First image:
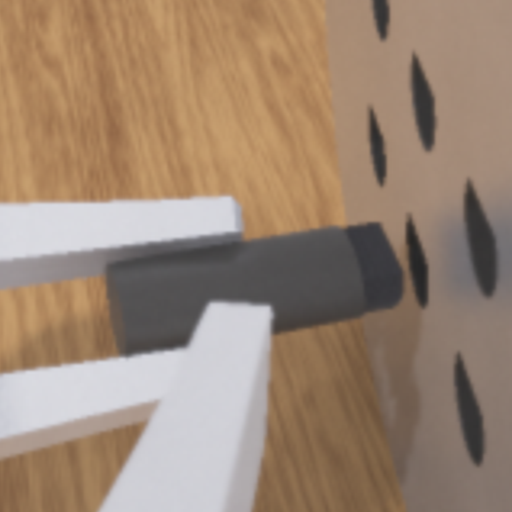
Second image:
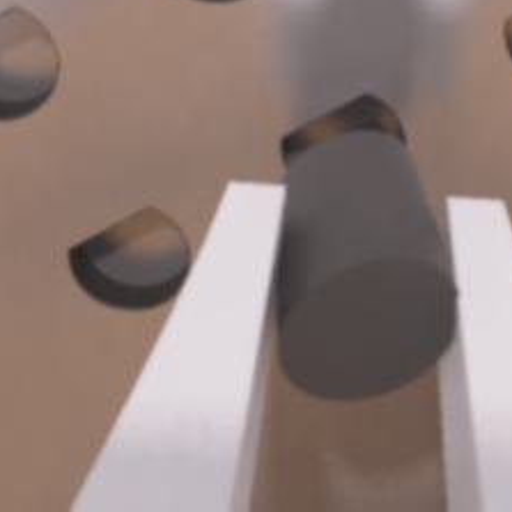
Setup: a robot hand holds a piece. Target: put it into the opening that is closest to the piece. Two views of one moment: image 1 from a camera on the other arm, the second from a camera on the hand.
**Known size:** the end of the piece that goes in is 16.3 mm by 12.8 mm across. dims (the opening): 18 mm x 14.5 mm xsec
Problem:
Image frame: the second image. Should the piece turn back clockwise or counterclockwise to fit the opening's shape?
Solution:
counterclockwise
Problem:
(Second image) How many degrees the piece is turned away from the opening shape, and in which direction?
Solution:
7° clockwise
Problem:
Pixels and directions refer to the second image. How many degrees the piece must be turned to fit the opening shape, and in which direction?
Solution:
7° counterclockwise
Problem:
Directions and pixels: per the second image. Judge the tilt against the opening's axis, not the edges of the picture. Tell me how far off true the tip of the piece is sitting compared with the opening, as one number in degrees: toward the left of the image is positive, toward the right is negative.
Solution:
4°
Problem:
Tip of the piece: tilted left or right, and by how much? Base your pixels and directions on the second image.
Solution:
Left by 4°
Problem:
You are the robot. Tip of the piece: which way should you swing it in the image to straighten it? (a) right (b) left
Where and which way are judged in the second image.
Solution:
a
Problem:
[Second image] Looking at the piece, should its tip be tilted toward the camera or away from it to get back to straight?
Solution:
toward
